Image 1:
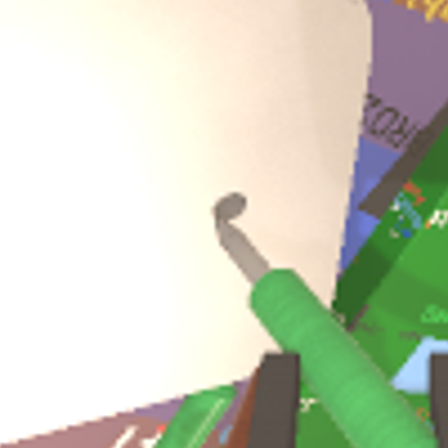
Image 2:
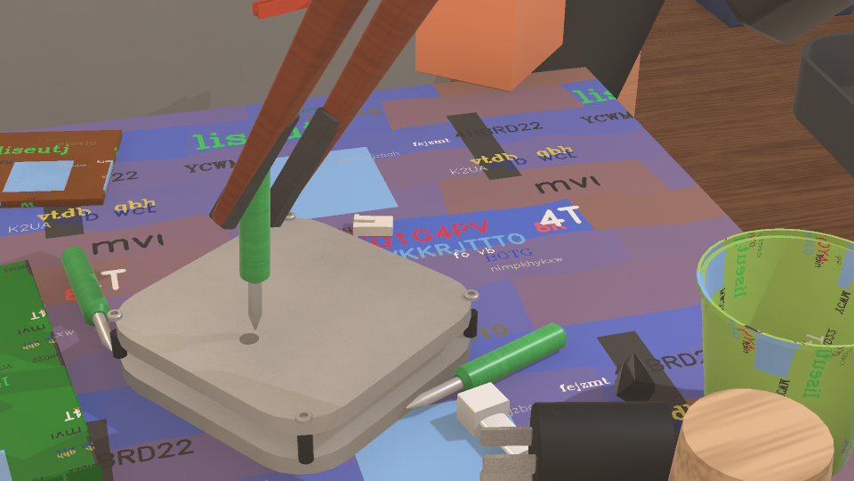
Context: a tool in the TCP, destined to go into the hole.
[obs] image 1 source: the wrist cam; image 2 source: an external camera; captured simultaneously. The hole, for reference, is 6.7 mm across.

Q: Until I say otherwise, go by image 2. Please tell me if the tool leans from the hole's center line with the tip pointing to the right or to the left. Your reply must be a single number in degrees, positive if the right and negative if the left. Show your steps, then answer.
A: Tip at [255, 329]
50 mm back along its center line: [254, 212]
If it were straight, that would be at [245, 201]
The difference has a component of 7.8 px to the right
At about 3.17 px/mm, that's 7.8 / 3.17 = 2.5 mm
Its rear end leans asin(2.5 / 50) = 3° that way, so its tip points to the left
Answer: -3

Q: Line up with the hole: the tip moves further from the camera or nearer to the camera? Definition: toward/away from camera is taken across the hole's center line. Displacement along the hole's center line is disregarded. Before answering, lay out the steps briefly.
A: Image 2: tip at [255, 329], hole at [249, 338]
Image 1: tip at [215, 218], hole at [230, 207]
Let g be the gap along the axis, d the offset away from image 2's camera, and s the offset to the right in image 2
s ≈ 2.3 mm
In image 2 it looks 3.0 mm out along the axis: 0.82 g + 0.58 d = 3.0
In image 1 it looks -3.4 mm across the axis (right is positive): -0.93 d - 0.37 s = -3.4
Solving: g = 1.7 mm, d = 2.7 mm
Answer: Nearer

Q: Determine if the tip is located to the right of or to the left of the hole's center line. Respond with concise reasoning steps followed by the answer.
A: Tip at [255, 329], hole at [249, 338]
Gap along the axis ≈ 1.8 mm
Pushed straight in, it lands at [255, 333]
Its miss has a component of 6.9 px to the right
Scale that way ≈ 2.97 px/mm
Offset = 6.9 / 2.97 = 2.3 mm
Answer: Right

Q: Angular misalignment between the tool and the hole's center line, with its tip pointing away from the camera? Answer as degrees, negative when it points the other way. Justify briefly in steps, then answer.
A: Tip at [255, 329]
50 mm back along its center line: [254, 212]
If it were straight, that would be at [245, 201]
The difference has a component of 10.7 px nearer to the camera
At about 1.55 px/mm, that's 10.7 / 1.55 = 6.9 mm
Its rear end leans asin(6.9 / 50) = 8° that way, so its tip points further from the camera
Answer: 8
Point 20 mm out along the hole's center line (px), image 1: [270, 277]
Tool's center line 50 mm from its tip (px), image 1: [347, 383]
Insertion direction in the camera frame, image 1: [-0.43, -0.65, 0.62]
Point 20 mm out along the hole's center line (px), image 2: [245, 289]
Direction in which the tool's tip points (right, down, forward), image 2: [-0.08, 0.78, 0.62]
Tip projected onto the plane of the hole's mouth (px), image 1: [211, 212]

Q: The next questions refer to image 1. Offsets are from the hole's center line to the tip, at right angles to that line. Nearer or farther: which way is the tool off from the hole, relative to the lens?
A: Nearer

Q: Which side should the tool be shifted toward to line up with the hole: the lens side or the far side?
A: the far side
